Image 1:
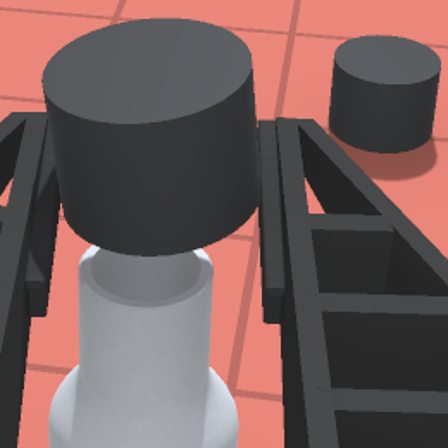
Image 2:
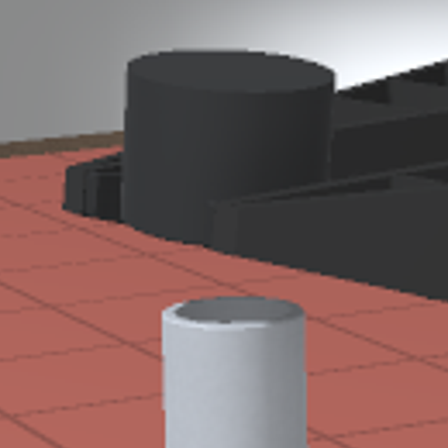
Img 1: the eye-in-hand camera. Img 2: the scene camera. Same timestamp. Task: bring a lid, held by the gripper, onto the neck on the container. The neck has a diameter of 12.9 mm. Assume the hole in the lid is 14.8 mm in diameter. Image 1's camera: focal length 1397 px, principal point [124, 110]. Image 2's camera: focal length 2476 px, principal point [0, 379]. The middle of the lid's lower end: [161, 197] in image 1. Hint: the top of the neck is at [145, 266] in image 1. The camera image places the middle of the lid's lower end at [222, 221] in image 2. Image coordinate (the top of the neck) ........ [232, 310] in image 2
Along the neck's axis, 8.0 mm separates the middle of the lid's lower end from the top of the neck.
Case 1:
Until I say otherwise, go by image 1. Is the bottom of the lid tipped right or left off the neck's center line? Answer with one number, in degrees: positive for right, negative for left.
7

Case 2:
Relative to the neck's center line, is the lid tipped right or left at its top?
left

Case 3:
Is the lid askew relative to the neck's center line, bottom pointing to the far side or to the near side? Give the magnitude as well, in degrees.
1 degree to the far side

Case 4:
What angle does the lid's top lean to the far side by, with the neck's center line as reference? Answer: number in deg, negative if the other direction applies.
-1

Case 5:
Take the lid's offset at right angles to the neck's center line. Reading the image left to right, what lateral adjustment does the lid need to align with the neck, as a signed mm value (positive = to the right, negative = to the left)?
-1.4 mm

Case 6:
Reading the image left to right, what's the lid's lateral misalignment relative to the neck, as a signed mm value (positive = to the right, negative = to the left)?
+1.4 mm
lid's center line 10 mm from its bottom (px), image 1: [150, 104]
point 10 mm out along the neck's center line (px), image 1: [147, 178]
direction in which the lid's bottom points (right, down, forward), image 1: [0.11, 0.85, 0.51]
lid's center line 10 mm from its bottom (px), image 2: [228, 112]
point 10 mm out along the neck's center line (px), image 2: [230, 200]
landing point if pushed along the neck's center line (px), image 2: [224, 307]
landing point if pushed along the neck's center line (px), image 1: [160, 267]
